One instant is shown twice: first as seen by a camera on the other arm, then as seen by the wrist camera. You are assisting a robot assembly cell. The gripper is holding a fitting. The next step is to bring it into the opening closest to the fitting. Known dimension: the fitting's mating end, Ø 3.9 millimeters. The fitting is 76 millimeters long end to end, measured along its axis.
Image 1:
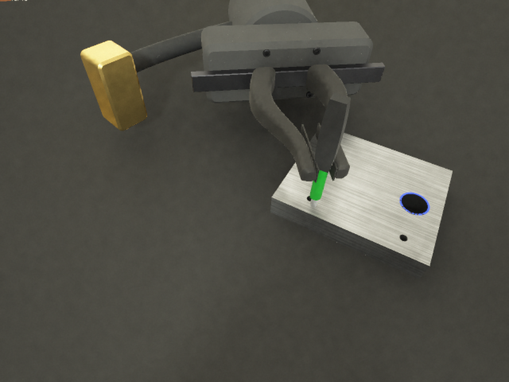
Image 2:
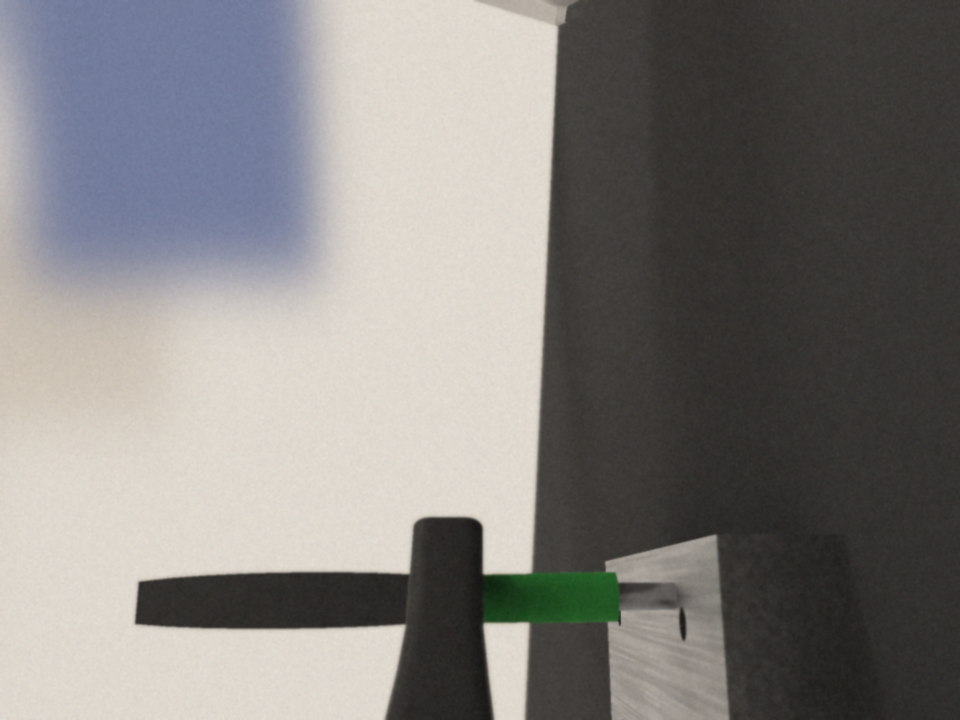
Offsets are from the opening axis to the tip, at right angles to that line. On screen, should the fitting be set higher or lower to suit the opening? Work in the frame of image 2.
lower
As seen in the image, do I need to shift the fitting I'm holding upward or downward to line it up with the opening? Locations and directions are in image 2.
downward
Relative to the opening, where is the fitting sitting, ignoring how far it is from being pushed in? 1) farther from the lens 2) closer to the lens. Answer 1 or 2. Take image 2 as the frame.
1
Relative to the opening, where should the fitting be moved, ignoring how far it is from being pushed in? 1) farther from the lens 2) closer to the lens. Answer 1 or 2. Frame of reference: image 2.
2
